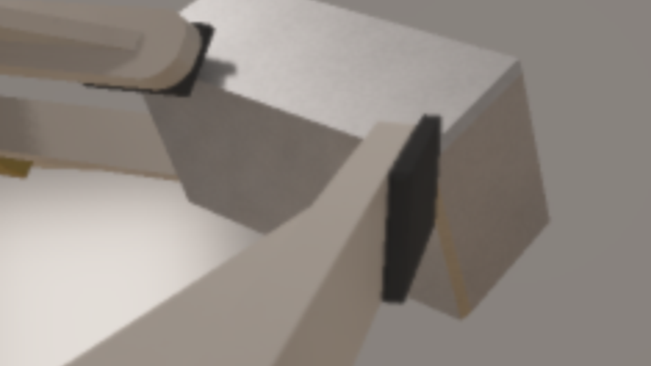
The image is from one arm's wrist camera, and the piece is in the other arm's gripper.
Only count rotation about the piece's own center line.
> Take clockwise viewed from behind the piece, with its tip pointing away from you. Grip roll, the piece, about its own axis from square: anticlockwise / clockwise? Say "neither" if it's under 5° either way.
anticlockwise

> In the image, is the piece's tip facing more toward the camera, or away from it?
toward
